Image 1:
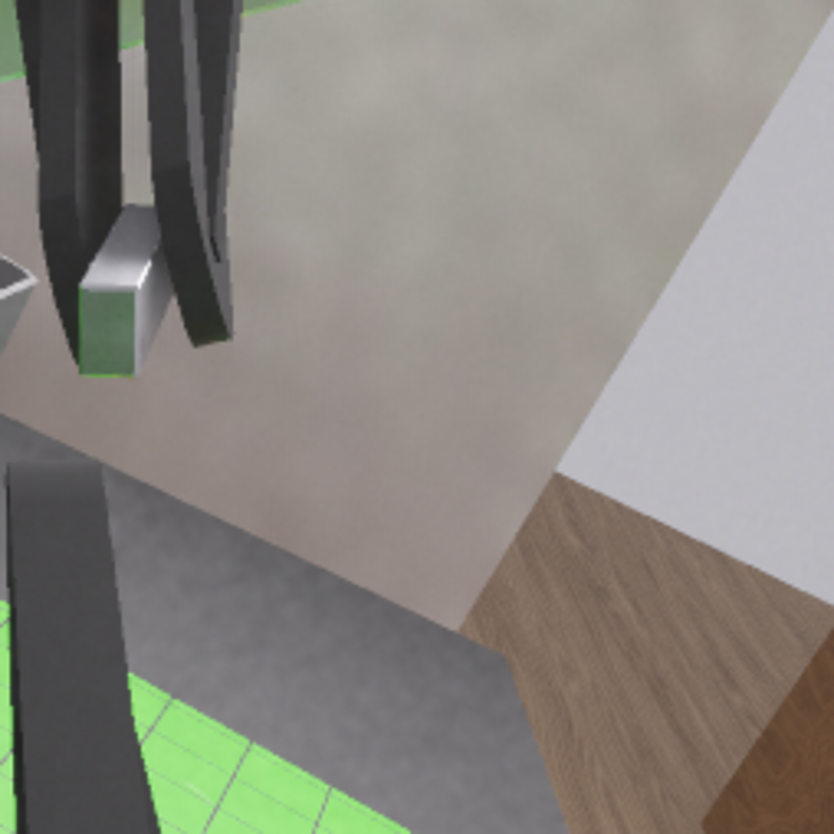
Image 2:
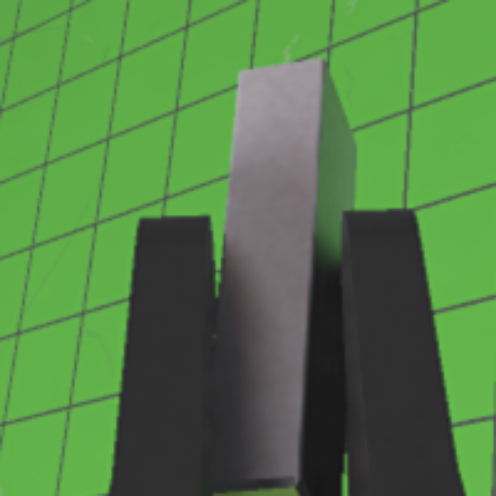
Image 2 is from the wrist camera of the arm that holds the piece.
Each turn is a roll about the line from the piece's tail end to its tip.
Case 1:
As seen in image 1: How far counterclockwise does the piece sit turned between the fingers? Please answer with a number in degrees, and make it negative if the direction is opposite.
-15
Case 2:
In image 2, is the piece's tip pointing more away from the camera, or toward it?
away
